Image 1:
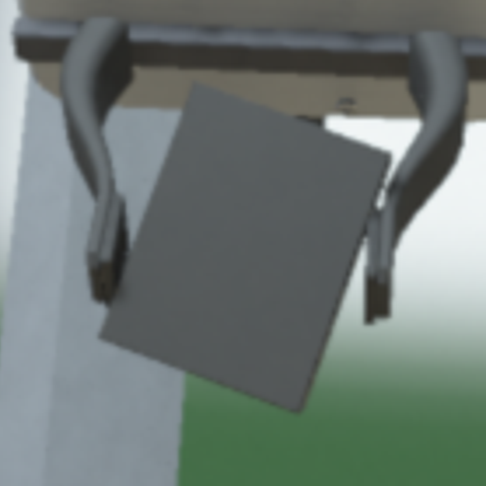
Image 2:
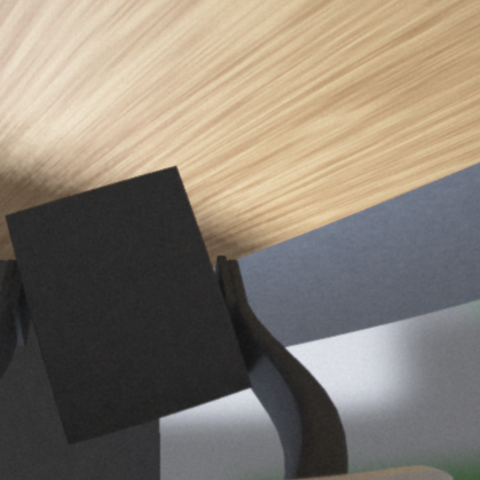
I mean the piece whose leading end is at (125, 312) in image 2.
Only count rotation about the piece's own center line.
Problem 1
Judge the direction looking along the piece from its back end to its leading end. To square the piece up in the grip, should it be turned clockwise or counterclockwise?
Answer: clockwise
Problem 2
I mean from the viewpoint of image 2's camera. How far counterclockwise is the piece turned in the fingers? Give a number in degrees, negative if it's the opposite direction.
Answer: 17
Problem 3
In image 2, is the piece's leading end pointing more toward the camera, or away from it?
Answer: away
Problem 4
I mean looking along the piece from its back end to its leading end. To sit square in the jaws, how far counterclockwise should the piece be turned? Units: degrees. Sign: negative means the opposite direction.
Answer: -17
